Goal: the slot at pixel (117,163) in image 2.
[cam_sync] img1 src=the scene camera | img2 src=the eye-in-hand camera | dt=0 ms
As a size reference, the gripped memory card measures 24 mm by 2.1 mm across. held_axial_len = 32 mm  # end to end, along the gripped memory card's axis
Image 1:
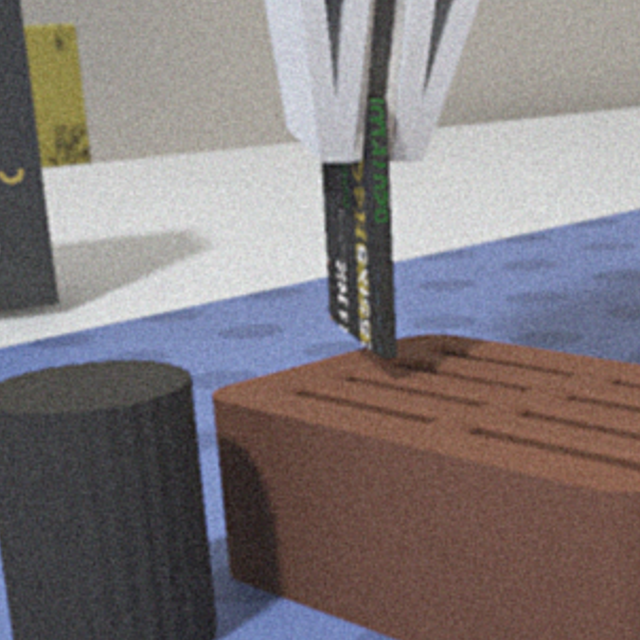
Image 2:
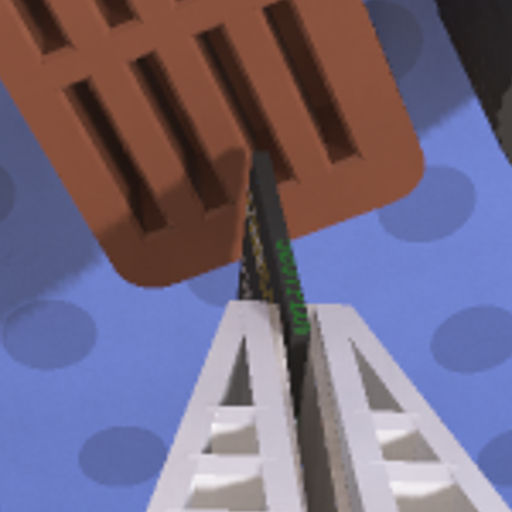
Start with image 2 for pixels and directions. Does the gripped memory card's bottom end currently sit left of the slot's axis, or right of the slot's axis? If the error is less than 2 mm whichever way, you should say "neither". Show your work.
Leading end at (251,230), slot at (117,163)
Gap along the axis ≈ 3.5 mm
Pushed straight in, it lands at (248,212)
Its miss has a component of 121.1 px right
Scale that way ≈ 8.02 px/mm
Offset = 121.1 / 8.02 = 15.1 mm
=> right
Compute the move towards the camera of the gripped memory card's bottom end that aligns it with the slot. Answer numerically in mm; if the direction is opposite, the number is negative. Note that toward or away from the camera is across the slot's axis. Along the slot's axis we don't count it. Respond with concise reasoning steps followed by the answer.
Image 2: leading end at (251,230), slot at (117,163)
Image 1: leading end at (361,338), slot at (503,359)
Let g be the gap along the axis, d the offset away from image 2's camera, and s the offset to the right in image 2
s ≈ 15.1 mm
In image 2 it looks 10.0 mm out along the axis: 0.61 g + 0.79 d - 0.05 s = 10.0
In image 1 it looks 3.7 mm out along the axis: 0.97 g + 0.2 d - 0.13 s = 3.7
Solving: g = 3.6 mm, d = 10.8 mm
=> 10.8
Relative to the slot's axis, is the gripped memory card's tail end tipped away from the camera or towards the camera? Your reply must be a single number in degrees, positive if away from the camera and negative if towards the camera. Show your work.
Leading end at (251,230)
10 mm back along its center line: (262,282)
If it were straight, that would be at (263,284)
The difference has a component of 2.1 px towards the camera
At about 6.23 px/mm, that's 2.1 / 6.23 = 0.3 mm
Its tail end leans asin(0.3 / 10) = 2° that way, so its leading end points away from the camera
=> -2
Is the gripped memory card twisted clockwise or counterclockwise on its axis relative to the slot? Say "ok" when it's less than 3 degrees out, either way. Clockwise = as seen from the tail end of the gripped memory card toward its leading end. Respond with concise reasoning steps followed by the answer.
Across its leading end, its midline runs from (243,230) to (260,230)
Matched to the slot, that would run from (244,233) to (259,227)
So it's rolled about 26° clockwise
=> clockwise
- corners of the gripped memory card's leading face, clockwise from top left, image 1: (329,319), (343,318), (397,358), (381,360)
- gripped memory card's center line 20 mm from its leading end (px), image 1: (354,187)
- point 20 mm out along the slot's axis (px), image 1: (497,207)
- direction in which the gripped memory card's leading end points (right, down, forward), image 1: [0.04, 0.95, 0.32]
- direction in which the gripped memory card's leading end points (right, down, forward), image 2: [-0.07, -0.53, 0.84]
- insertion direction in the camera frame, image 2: [-0.08, -0.56, 0.82]
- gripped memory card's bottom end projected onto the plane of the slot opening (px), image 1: (363,363)
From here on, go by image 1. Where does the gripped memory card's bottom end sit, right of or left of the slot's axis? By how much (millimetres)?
left, 18.5 mm
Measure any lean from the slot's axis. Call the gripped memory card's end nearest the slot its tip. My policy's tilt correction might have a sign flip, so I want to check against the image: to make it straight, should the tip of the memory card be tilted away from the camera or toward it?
The tip should be tilted toward the camera.
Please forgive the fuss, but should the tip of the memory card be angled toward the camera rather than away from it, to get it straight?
Yes
